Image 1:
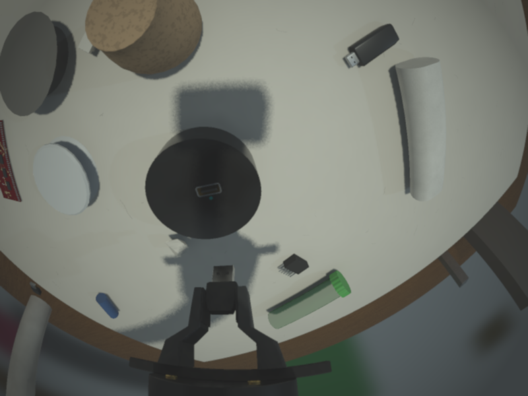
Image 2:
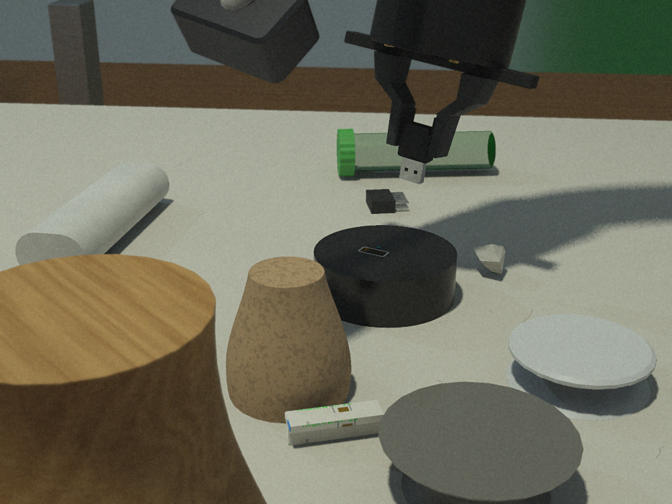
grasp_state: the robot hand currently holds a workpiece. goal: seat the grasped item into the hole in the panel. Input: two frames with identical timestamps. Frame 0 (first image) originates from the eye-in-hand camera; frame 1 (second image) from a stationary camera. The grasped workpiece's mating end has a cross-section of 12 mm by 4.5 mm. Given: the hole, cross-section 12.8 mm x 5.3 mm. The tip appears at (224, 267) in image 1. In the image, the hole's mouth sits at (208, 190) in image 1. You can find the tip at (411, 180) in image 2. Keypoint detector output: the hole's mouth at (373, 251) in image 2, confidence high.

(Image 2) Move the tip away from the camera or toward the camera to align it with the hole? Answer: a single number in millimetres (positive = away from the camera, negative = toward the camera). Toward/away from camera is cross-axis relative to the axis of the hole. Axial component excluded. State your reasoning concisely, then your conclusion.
Image 2: tip at (411, 180), hole at (373, 251)
Image 1: tip at (224, 267), hole at (208, 190)
Let g be the gap along the axis, d the offset away from image 2's camera, and s the offset to the right in image 2
s ≈ 17.6 mm
In image 2 it looks 36.4 mm out along the axis: 0.92 g + 0.39 d - 0.01 s = 36.4
In image 1 it looks 12.3 mm across the axis (right is positive): 0.72 d - 0.7 s = 12.3
Solving: g = 25.3 mm, d = 34.2 mm
Final answer: -34.2
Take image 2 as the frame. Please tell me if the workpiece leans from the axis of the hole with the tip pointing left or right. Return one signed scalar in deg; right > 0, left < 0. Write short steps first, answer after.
Tip at (411, 180)
20 mm back along its center line: (417, 142)
If it were straight, that would be at (412, 142)
The difference has a component of 4.7 px right
At about 2.02 px/mm, that's 4.7 / 2.02 = 2.3 mm
Its rear end leans asin(2.3 / 20) = 7° that way, so its tip points left
Final answer: -7
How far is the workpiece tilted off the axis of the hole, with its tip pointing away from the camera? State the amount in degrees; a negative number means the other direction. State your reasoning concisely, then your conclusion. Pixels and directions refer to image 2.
If it were straight, the workpiece would be seen about 71° from end-on
It's seen about 70° from end-on
Its rear end leans 71 - 70 = 1° toward the camera, so its tip points away from the camera
Final answer: 1
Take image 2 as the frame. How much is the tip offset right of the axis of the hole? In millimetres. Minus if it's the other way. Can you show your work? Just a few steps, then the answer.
Tip at (411, 180), hole at (373, 251)
Gap along the axis ≈ 25.1 mm
Pushed straight in, it lands at (409, 226)
Its miss has a component of 35.3 px right
Scale that way ≈ 2.0 px/mm
Offset = 35.3 / 2.0 = 17.6 mm
Final answer: 17.6
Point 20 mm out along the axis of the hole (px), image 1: (206, 211)
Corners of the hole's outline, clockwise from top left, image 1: (196, 188), (218, 183), (220, 191), (199, 196)
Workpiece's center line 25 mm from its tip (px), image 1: (221, 305)
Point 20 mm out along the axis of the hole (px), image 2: (374, 212)
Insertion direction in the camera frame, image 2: [0.00, 0.92, 0.39]
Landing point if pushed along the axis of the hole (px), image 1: (223, 237)
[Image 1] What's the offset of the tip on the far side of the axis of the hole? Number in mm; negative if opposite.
37.3
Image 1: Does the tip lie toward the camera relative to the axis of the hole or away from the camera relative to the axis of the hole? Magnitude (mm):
Away, 37.3 mm
